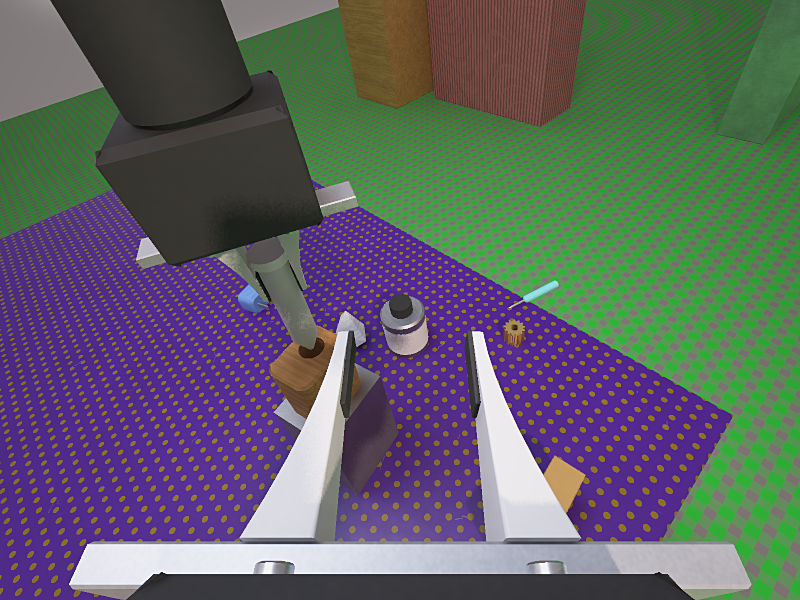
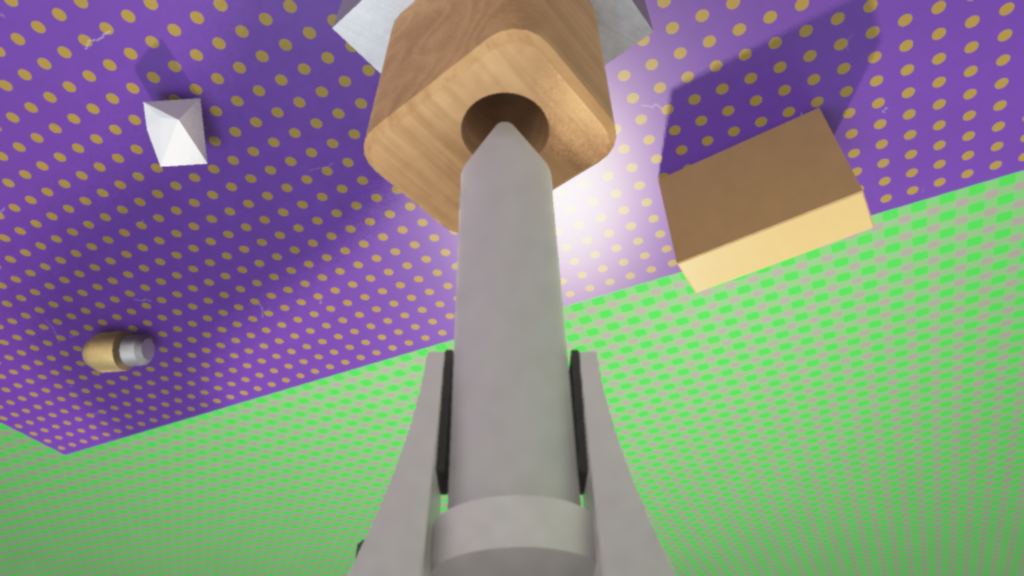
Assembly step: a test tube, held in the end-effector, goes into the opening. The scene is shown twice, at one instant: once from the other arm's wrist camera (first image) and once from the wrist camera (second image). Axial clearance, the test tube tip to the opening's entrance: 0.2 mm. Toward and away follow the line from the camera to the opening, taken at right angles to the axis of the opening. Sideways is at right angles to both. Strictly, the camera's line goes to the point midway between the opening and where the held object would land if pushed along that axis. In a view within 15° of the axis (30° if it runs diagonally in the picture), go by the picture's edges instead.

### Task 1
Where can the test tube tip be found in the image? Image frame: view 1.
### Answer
(311, 346)

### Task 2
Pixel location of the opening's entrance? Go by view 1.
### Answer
(311, 347)

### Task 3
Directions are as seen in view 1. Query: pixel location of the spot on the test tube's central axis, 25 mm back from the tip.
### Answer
(299, 322)

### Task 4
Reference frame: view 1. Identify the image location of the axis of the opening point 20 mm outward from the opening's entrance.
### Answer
(301, 327)

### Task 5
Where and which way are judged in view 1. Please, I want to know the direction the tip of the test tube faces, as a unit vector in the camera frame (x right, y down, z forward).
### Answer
[0.09, 0.67, 0.74]

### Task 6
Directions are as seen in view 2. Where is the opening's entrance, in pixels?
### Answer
(505, 131)

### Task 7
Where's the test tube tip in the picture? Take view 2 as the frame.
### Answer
(504, 130)

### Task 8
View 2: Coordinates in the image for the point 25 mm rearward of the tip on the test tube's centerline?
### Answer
(507, 222)

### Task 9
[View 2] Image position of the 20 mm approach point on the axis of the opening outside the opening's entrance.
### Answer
(504, 199)

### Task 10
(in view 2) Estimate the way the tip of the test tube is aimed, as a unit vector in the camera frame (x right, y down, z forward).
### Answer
[-0.02, -0.77, 0.64]

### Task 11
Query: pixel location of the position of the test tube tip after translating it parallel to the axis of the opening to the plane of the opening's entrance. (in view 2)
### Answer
(504, 129)

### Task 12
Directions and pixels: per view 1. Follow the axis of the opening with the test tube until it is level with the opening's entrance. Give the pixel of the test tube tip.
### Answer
(311, 347)

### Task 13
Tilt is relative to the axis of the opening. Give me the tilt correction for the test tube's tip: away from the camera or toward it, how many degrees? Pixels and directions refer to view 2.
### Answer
Away from the camera, 2°

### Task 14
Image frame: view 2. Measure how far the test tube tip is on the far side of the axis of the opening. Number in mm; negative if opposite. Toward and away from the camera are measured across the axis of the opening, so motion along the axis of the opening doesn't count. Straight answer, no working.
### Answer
-0.4

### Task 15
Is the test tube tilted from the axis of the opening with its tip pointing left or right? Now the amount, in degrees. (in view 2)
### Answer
1° left

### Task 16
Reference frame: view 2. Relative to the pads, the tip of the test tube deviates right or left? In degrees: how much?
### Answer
1° left
